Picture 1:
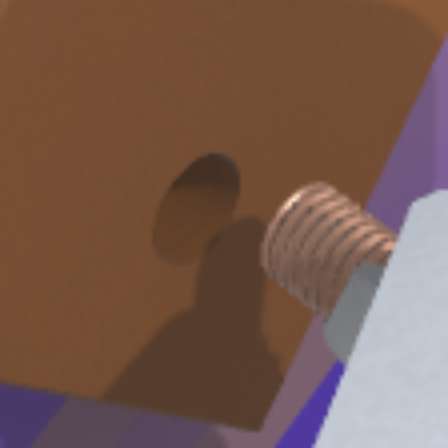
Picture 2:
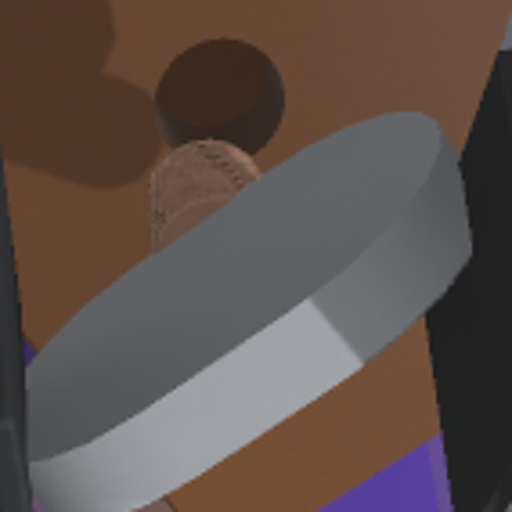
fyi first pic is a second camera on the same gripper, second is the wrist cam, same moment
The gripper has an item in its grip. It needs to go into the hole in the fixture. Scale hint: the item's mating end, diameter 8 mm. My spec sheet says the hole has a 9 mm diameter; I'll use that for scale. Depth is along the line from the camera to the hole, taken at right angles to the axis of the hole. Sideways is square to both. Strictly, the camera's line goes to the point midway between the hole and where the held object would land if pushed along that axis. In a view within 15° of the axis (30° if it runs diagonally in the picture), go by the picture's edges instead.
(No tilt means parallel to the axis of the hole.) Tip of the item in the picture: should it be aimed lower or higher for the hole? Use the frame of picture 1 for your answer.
lower
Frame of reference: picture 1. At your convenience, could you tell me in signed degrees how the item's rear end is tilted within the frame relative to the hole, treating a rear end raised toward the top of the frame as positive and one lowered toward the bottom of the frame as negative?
-4°
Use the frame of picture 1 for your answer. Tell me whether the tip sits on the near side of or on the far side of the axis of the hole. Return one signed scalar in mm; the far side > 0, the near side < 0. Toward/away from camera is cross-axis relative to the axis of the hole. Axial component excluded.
3.2
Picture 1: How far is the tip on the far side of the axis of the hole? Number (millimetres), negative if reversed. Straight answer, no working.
3.2
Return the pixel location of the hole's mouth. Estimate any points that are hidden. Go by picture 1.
x=197, y=210
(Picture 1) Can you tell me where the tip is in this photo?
x=297, y=228
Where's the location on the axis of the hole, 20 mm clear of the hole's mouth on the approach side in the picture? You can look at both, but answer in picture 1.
x=383, y=332
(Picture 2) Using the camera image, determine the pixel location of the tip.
x=206, y=195
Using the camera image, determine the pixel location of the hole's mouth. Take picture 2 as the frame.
x=219, y=103
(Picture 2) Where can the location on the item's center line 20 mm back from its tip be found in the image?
x=226, y=307
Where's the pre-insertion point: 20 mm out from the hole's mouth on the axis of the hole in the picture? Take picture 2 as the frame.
x=254, y=212
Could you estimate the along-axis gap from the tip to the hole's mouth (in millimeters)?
6.9
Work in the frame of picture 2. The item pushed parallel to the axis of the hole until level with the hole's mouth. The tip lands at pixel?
x=196, y=159
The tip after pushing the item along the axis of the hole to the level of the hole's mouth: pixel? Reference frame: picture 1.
x=237, y=190
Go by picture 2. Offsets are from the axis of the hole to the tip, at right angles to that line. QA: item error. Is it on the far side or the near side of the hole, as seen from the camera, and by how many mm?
Far side, 3.3 mm
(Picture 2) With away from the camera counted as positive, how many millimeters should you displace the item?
-3.3 mm
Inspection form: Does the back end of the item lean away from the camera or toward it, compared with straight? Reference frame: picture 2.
The back end leans 4° toward the camera.
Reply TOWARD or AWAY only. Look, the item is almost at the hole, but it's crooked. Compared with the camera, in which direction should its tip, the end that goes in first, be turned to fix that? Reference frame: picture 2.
TOWARD
